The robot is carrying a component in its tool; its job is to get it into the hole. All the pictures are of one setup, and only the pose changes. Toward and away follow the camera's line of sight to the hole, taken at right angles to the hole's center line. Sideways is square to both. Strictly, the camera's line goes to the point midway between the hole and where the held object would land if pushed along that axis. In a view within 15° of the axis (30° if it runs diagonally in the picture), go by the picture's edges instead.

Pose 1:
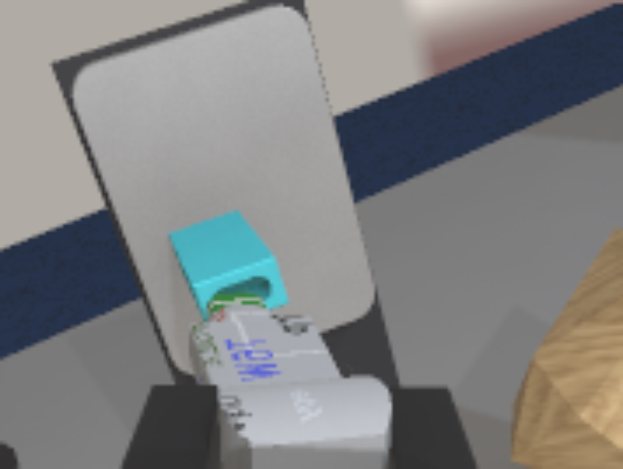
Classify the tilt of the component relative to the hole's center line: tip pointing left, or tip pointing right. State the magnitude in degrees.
Right, 2°

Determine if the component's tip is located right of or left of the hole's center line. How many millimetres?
Left, 1.7 mm

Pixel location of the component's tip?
[233, 300]

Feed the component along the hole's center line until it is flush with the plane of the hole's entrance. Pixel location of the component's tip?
[232, 300]

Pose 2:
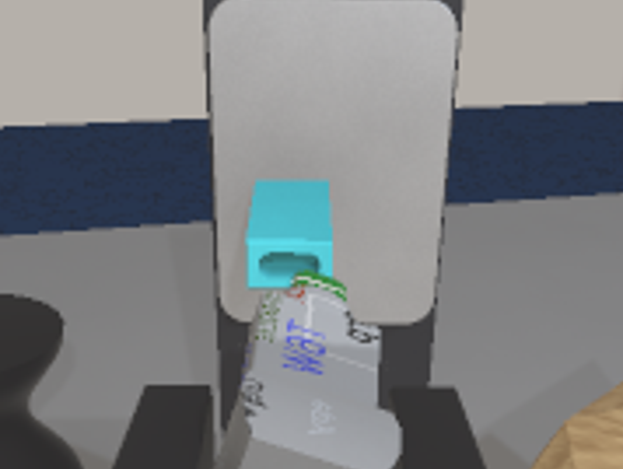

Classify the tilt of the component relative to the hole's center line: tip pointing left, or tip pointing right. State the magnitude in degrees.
Right, 3°

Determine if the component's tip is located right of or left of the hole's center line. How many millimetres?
Right, 5.2 mm

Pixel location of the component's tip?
[320, 281]

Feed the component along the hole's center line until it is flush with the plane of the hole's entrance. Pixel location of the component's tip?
[320, 273]

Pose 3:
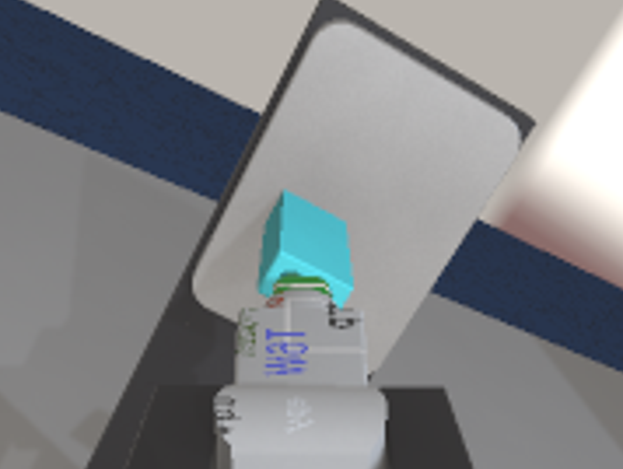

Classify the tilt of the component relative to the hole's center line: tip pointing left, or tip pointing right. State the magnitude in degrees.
0°

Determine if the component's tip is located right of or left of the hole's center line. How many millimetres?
Left, 0.7 mm

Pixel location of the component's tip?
[301, 283]

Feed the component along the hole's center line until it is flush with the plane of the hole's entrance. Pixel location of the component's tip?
[301, 271]

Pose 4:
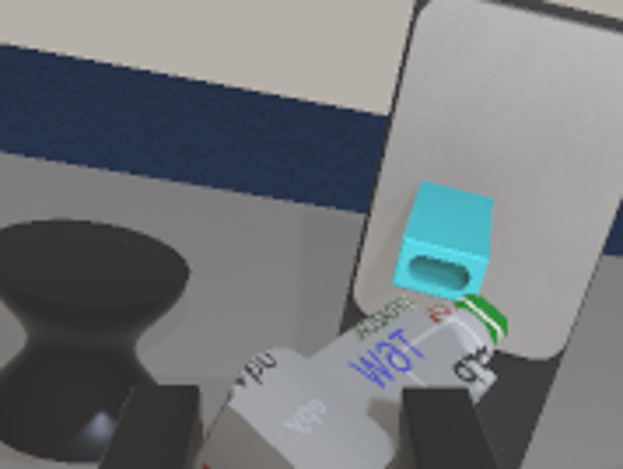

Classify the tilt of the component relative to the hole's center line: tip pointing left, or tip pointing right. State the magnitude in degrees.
Right, 23°

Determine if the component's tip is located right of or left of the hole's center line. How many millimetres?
Right, 8.9 mm

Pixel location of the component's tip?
[489, 312]

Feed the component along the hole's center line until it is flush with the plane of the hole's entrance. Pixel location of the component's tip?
[490, 297]

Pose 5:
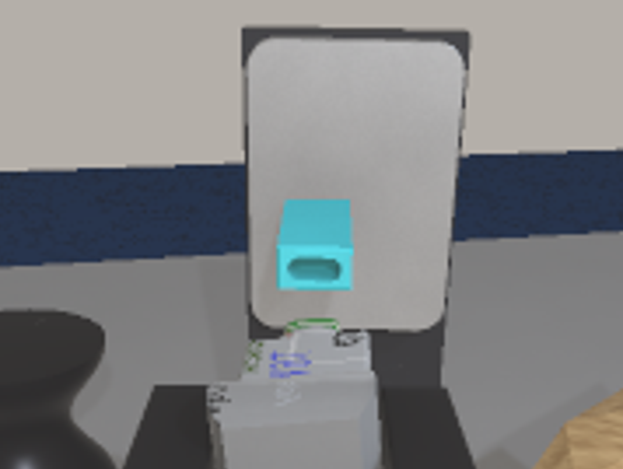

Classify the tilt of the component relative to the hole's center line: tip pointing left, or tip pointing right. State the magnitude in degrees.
Right, 1°

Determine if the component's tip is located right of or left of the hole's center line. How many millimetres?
Right, 0.2 mm

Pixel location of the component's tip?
[312, 326]

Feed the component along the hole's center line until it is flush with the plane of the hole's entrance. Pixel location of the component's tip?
[315, 277]

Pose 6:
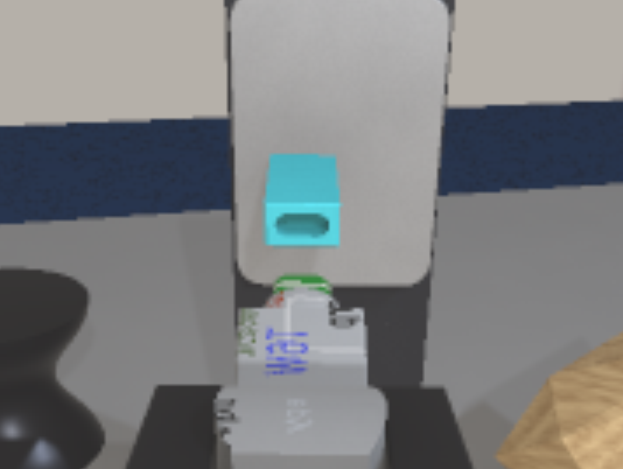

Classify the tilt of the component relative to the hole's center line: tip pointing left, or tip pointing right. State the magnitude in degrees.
0°

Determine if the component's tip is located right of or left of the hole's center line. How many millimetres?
0.0 mm

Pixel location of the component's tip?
[301, 282]

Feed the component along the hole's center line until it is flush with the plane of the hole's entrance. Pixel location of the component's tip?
[302, 225]

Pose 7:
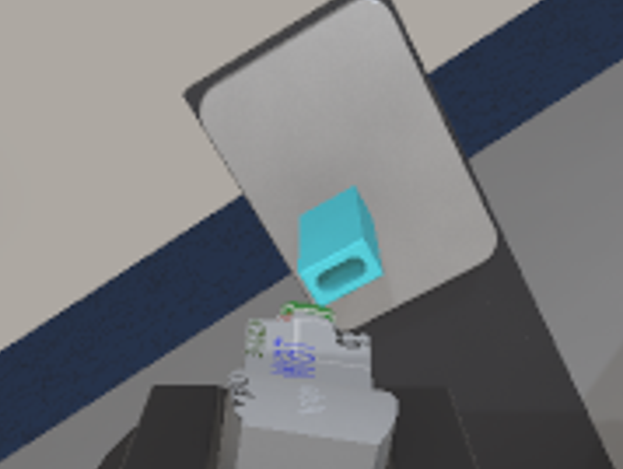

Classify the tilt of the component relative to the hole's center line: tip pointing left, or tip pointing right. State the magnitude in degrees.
0°

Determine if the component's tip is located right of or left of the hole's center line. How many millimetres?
Left, 6.4 mm

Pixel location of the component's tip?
[307, 311]

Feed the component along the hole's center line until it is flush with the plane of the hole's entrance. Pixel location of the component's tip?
[307, 255]

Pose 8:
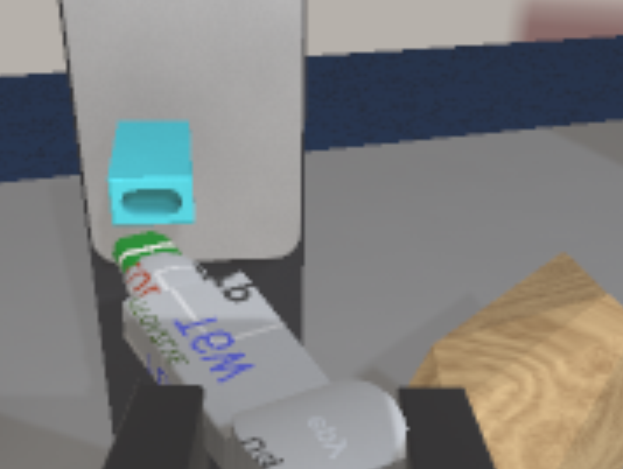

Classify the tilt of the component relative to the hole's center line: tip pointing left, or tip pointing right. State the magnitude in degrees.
Left, 24°

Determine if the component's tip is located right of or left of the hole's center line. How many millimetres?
Left, 1.9 mm

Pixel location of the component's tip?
[136, 242]

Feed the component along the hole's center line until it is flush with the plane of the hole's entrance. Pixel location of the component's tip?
[141, 190]
